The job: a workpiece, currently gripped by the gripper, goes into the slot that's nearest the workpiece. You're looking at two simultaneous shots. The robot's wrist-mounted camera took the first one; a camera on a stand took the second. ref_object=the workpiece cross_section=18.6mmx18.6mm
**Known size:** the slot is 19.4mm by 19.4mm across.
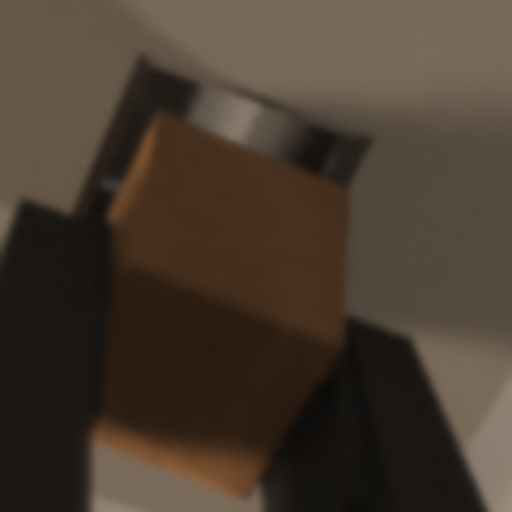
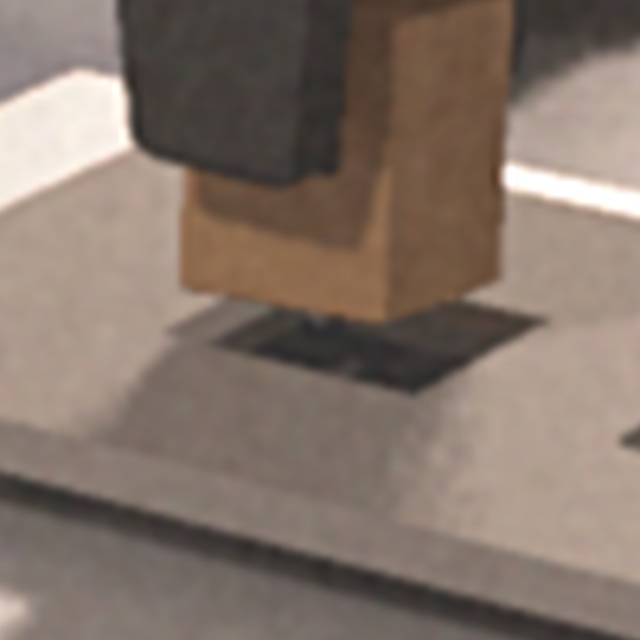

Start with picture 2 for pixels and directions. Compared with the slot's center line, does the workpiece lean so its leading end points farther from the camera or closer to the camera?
closer

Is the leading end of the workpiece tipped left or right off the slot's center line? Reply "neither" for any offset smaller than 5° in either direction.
neither

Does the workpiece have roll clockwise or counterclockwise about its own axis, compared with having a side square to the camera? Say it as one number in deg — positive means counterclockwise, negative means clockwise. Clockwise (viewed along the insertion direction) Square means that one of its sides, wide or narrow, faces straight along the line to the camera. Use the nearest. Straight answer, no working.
-29.7
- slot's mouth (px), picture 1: [211, 196]
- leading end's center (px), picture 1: [214, 226]
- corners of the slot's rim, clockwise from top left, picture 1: [151, 74], [349, 145], [266, 309], [77, 246]
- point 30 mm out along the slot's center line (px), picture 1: [217, 387]
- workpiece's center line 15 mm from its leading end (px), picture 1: [199, 322]
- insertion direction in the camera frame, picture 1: [-0.03, -0.59, 0.81]
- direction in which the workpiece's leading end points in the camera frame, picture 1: [0.07, -0.62, 0.78]
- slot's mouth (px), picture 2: [355, 326]
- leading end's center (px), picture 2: [340, 288]
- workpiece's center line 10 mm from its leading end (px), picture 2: [344, 165]
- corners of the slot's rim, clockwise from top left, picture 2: [188, 332], [308, 269], [522, 320], [405, 385]
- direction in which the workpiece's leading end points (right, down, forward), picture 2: [0.00, 0.98, 0.19]
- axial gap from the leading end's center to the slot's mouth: 3.2 mm
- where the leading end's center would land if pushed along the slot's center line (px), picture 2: [338, 325]
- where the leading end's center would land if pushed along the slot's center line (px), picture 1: [214, 209]
